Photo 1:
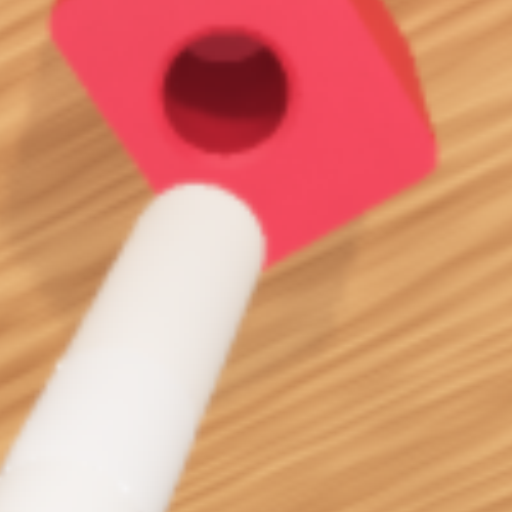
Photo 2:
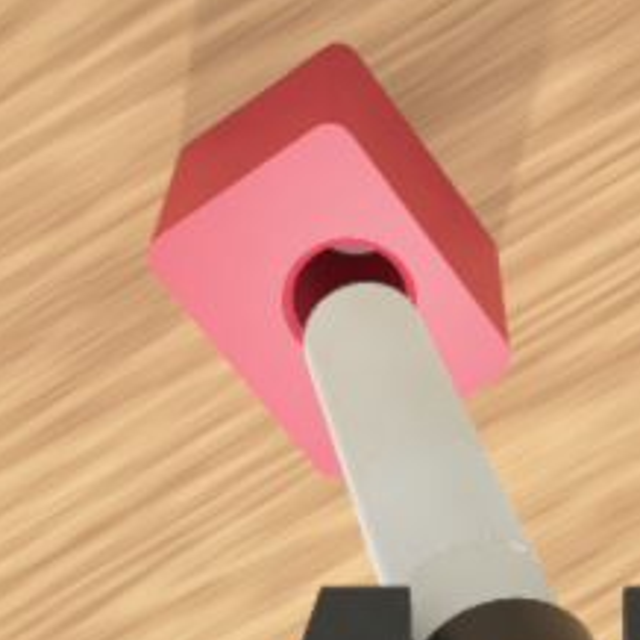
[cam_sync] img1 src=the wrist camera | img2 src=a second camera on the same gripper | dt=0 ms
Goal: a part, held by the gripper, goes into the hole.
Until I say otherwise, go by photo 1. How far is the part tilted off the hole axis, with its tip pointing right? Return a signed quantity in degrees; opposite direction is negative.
10
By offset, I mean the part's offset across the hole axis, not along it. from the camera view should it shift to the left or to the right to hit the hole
to the right
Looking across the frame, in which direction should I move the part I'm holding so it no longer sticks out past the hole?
To the right.
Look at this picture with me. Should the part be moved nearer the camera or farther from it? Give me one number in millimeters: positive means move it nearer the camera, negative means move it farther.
+9 mm
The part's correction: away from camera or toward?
Toward the camera.
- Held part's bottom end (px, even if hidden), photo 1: [200, 244]
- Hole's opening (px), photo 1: [225, 97]
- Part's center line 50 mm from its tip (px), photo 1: [123, 405]
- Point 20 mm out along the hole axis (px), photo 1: [225, 142]
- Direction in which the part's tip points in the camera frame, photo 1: [0.24, -0.46, 0.86]
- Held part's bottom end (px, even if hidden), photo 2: [363, 338]
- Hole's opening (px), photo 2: [349, 302]
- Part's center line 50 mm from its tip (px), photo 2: [424, 489]
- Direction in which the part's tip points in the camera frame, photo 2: [-0.24, -0.45, 0.86]
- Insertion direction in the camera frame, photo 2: [-0.07, -0.46, 0.88]
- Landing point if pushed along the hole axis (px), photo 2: [366, 251]
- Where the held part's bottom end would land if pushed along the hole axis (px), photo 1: [202, 153]
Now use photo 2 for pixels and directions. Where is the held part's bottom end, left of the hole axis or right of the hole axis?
Right
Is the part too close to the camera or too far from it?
Too close
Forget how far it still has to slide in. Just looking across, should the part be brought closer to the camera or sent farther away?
farther away
